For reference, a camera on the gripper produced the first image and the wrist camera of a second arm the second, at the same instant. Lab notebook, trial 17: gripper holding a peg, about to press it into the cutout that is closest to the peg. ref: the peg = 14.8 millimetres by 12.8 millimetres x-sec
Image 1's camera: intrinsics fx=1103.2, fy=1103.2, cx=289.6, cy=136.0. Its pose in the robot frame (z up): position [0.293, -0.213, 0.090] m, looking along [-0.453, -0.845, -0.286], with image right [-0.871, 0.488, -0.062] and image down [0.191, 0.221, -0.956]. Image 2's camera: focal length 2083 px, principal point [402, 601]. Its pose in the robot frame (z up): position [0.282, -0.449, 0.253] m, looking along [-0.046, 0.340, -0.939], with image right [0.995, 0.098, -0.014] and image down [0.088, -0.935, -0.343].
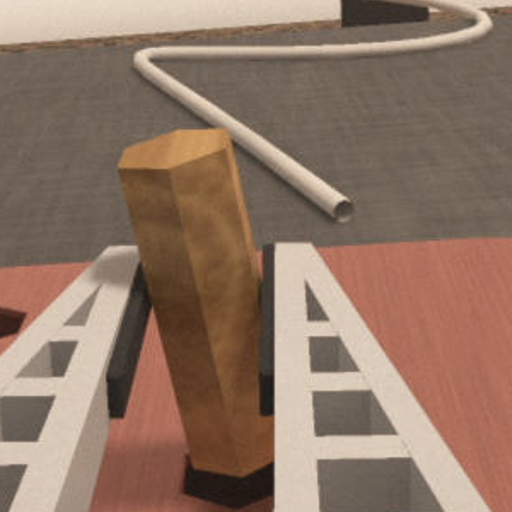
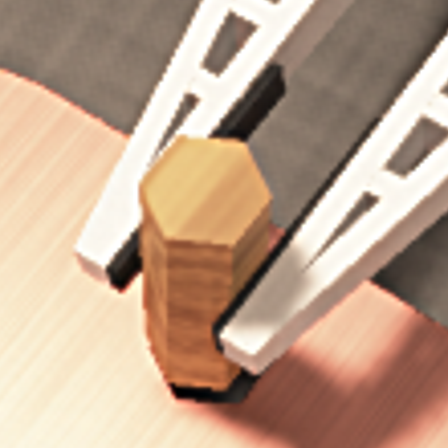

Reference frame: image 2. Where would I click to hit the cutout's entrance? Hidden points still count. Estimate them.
[213, 351]
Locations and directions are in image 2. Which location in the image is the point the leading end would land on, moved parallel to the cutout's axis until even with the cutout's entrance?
[204, 352]
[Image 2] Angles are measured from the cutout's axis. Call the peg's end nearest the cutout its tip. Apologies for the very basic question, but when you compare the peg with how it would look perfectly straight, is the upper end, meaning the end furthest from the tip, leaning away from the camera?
No
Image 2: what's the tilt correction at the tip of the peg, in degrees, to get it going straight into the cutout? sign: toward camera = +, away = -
+5°
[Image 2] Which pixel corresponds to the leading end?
[201, 340]
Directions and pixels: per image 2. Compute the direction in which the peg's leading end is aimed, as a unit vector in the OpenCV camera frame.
[-0.10, 0.29, 0.95]
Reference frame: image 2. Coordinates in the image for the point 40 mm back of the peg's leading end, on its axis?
[205, 194]
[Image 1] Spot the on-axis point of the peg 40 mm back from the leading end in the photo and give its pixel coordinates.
[176, 156]
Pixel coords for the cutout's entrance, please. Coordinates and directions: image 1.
[238, 469]
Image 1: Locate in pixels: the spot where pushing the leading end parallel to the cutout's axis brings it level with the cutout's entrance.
[245, 466]
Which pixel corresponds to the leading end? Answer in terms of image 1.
[243, 443]
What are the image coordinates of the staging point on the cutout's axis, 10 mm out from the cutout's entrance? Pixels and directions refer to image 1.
[232, 401]
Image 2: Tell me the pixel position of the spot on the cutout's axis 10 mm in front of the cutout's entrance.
[205, 315]
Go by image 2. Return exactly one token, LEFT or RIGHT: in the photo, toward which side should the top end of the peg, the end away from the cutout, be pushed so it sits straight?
LEFT
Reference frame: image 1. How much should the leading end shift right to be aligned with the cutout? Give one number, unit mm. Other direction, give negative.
-1.0
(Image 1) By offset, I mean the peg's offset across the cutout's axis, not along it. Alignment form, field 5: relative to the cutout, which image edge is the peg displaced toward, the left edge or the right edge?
Right edge
